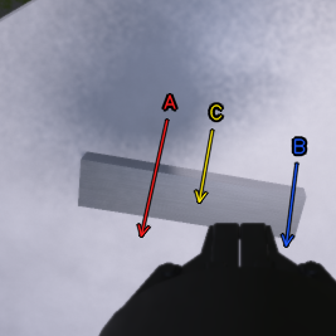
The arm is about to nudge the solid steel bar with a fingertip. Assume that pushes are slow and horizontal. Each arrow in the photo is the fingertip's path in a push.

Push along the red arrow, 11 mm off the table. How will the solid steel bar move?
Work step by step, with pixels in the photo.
The push goes from [167, 120] to [141, 235].
In the photo, it goes mostly down.
The center of mass is at [193, 196].
The push's line passes left of the center of mass.
Pushing down, left of the center of mass, turns it counterclockwise.
Answer: It slides, and turns counterclockwise by about 40° (seen from above).
